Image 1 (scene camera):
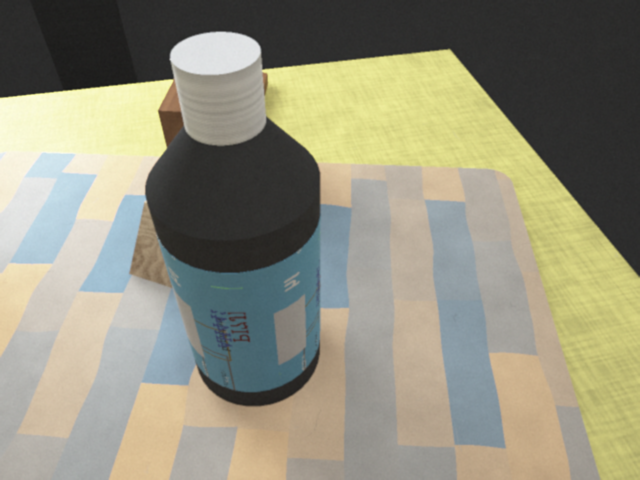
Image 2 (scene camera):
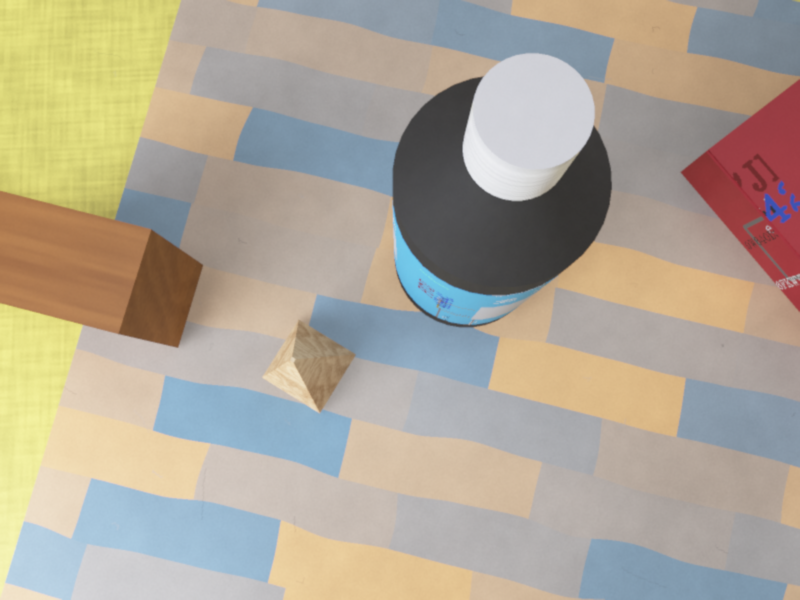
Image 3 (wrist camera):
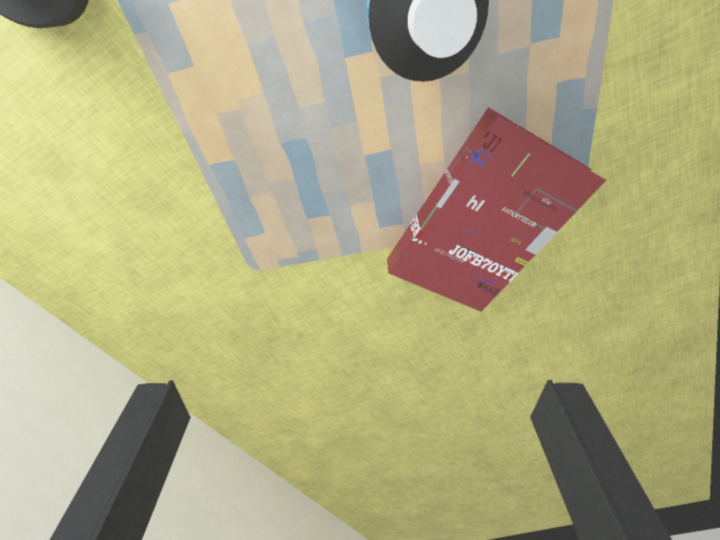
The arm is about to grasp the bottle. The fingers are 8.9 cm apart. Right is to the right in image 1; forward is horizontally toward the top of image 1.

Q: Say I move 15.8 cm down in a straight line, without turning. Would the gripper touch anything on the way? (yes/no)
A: no
